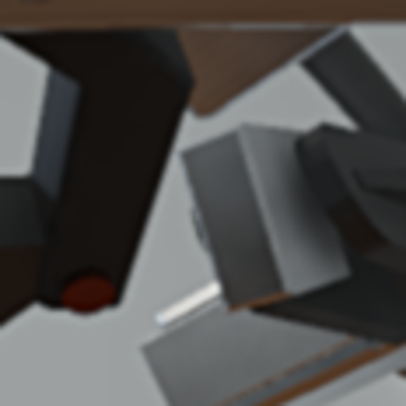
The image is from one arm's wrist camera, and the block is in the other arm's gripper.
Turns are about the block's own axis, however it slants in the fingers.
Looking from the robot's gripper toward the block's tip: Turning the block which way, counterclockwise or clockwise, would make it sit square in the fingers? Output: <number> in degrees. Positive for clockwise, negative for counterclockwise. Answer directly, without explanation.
12.7
